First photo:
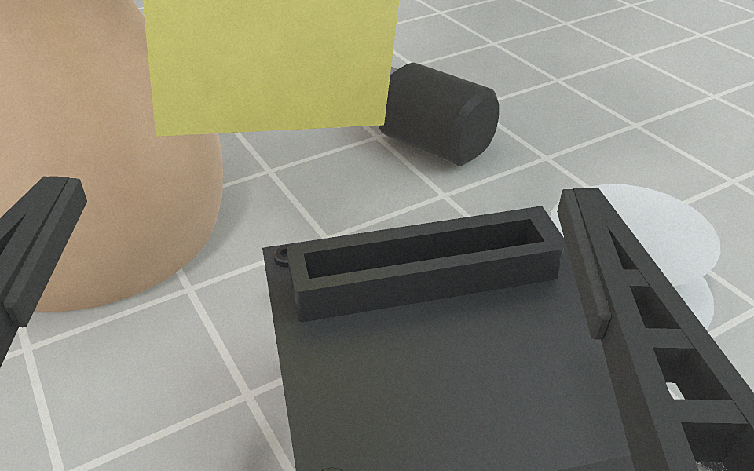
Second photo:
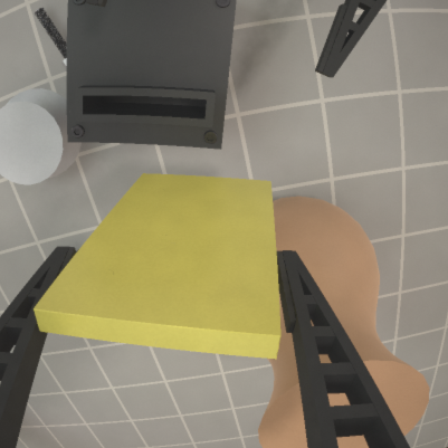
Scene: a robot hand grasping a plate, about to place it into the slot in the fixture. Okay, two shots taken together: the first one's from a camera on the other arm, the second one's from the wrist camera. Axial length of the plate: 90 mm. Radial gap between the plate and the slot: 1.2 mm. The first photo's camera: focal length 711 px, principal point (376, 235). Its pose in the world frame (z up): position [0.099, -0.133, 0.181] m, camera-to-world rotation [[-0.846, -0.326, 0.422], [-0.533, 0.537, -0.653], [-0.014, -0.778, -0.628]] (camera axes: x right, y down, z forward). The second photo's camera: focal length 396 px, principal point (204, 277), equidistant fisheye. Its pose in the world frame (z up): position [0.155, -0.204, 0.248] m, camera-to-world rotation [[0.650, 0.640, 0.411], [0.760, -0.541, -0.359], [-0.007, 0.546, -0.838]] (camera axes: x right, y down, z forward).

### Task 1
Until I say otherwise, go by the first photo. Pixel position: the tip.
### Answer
(272, 124)
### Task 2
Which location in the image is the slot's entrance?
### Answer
(424, 247)
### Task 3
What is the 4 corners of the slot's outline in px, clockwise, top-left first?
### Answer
(303, 253), (530, 218), (544, 241), (309, 278)
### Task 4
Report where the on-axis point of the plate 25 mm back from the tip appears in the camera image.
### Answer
(274, 15)
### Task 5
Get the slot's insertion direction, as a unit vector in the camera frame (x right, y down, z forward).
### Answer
[0.01, 0.78, 0.63]
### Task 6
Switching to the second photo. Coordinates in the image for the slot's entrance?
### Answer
(143, 105)
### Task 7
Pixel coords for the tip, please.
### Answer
(205, 183)
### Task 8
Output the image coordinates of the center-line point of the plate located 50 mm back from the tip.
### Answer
(183, 241)
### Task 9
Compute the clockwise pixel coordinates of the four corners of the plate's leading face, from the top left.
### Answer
(143, 173), (271, 180), (269, 195), (143, 187)
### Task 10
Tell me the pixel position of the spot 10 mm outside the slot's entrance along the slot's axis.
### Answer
(139, 109)
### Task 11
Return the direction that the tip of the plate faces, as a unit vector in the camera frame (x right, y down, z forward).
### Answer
[0.13, -0.53, 0.84]
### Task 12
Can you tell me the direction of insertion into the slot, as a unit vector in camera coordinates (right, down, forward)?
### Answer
[0.01, -0.55, 0.84]
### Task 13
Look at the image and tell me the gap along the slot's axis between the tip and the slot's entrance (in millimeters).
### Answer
20.4 mm
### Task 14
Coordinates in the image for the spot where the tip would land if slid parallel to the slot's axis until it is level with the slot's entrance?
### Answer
(206, 168)
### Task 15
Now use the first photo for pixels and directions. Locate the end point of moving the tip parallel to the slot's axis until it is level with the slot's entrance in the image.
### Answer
(281, 197)
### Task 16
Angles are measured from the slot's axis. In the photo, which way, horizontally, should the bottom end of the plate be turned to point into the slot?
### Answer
Right
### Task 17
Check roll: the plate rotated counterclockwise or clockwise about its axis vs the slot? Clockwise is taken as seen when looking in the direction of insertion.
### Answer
Counterclockwise
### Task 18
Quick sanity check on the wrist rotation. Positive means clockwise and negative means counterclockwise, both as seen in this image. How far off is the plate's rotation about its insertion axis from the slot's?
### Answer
-3°
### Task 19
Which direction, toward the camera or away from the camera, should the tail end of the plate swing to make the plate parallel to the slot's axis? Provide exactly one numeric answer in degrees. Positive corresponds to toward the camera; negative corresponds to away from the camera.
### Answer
1
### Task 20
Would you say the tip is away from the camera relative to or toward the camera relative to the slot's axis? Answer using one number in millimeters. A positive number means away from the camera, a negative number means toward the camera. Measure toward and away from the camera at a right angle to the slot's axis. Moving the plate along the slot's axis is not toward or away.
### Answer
21.2
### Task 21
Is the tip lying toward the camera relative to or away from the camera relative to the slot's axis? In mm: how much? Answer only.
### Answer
Away, 21.2 mm
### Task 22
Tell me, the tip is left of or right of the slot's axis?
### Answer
Left
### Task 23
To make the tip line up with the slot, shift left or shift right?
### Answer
Right
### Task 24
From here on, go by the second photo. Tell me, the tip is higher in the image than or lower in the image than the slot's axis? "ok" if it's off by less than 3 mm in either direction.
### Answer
Lower
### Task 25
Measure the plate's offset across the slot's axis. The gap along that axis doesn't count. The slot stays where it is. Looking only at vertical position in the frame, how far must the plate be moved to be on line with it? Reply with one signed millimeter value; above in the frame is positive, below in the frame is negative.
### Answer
+28.4 mm
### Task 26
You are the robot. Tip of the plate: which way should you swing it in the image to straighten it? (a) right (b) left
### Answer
b
